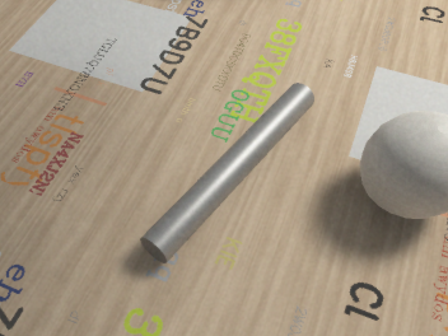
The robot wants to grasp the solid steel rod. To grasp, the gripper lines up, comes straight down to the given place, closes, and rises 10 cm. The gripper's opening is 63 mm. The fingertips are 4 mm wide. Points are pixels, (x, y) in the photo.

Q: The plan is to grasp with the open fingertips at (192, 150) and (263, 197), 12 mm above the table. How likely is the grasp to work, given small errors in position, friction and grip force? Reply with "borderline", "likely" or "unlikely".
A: borderline
